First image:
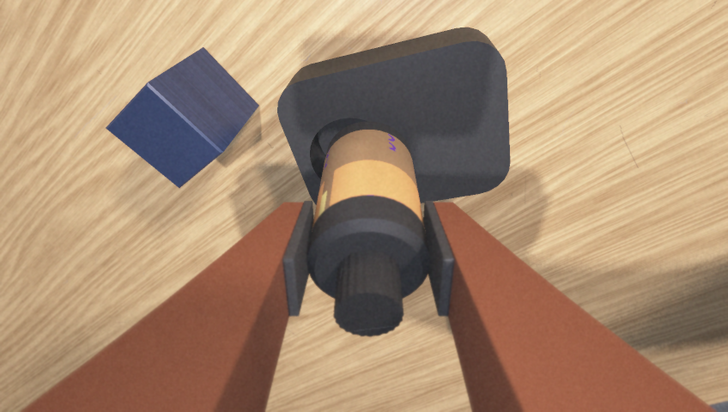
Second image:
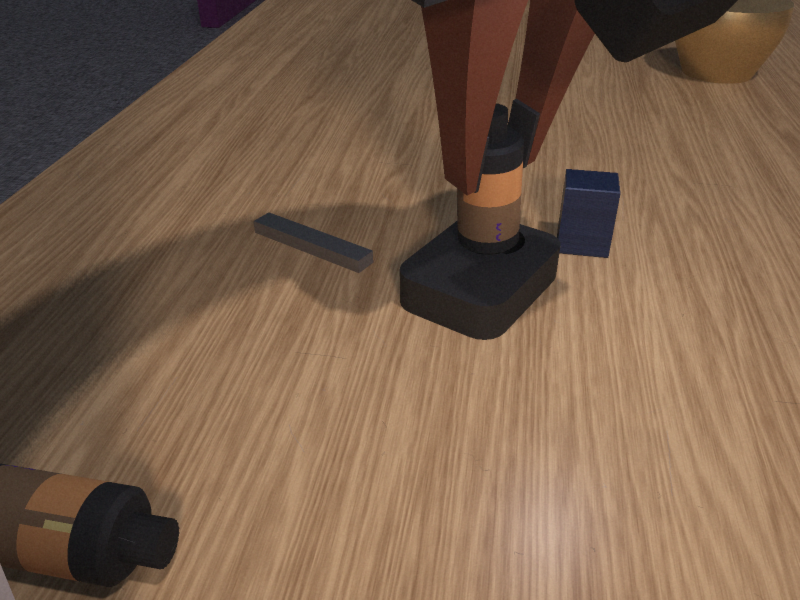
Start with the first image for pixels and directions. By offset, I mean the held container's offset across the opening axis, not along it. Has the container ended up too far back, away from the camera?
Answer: No

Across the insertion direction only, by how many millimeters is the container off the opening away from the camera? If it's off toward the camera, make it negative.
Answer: -2.4 mm

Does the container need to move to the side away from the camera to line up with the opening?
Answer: Yes

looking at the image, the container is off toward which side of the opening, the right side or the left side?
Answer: the right side

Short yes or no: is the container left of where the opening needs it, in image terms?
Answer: No

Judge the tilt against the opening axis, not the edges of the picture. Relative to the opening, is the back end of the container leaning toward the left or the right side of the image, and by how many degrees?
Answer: Toward the right side, 4 degrees

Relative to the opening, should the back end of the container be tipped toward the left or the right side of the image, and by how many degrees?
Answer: Toward the left side, 4 degrees

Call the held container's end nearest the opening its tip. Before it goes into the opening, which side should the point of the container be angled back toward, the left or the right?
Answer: It should be angled back toward the right.
